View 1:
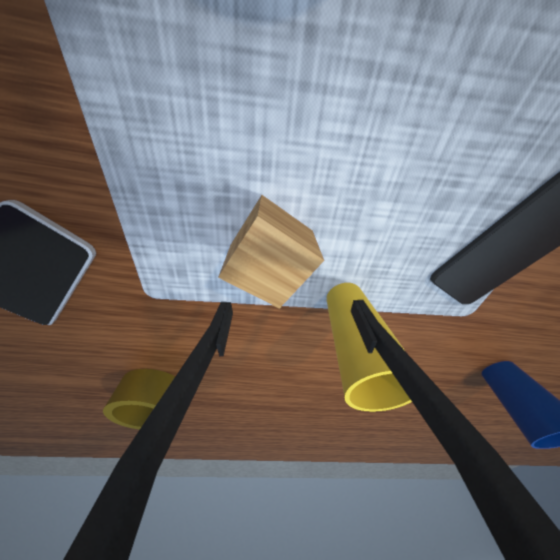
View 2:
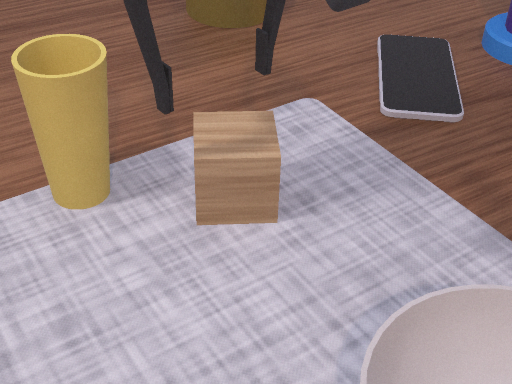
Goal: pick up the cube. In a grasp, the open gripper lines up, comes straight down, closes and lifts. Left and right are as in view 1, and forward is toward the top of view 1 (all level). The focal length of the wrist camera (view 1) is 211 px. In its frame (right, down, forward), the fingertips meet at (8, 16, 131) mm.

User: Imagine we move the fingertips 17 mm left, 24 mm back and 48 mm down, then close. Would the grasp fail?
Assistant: Yes

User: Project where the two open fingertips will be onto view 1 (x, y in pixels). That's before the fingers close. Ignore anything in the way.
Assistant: (225, 290) and (310, 288)
